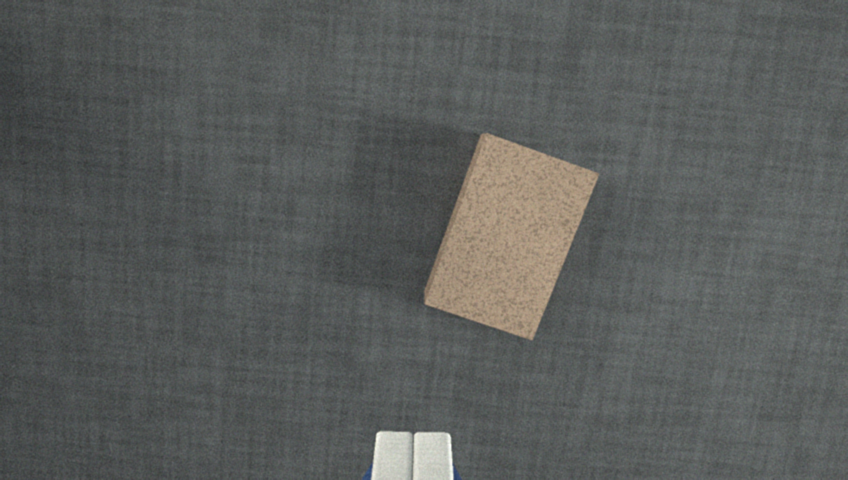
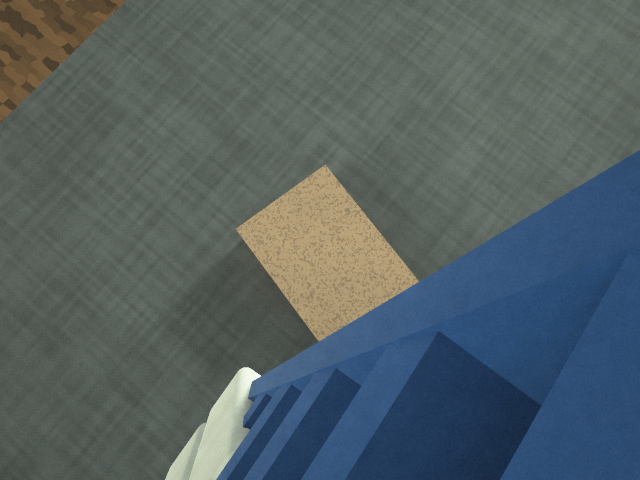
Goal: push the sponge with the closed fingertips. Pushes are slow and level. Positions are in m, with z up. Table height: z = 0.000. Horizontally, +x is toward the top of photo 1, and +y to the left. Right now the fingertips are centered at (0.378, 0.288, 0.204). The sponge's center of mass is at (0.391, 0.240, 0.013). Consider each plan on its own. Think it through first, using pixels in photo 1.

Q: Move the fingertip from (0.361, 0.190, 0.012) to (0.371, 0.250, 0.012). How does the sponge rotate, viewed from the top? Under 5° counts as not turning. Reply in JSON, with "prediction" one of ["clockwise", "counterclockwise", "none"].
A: Center of mass: (506, 236)
Path: (595, 290) to (487, 272)
Looking along the push, its line passes 0.022 m left of the center of mass.
Pushing on the left turns it clockwise.
Answer: {"prediction": "clockwise"}

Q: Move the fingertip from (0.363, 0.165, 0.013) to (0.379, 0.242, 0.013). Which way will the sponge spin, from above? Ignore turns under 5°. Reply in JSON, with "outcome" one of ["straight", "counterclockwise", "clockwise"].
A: Center of mass: (506, 236)
Path: (640, 286) to (502, 256)
Looking along the push, its line passes 0.012 m left of the center of mass.
Pushing on the left turns it clockwise.
Answer: {"outcome": "clockwise"}
